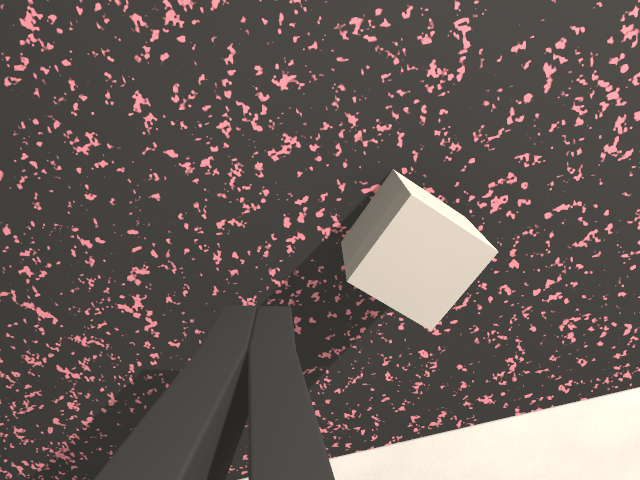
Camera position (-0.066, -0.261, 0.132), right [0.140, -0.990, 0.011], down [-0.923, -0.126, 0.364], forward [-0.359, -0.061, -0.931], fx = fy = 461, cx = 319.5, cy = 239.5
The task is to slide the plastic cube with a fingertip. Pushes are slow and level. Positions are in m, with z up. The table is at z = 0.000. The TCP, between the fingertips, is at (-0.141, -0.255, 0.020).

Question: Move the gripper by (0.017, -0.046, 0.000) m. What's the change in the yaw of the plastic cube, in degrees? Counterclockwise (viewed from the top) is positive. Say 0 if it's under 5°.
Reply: 32

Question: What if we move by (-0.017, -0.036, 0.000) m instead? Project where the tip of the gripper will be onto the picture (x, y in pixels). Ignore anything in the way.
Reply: (371, 400)
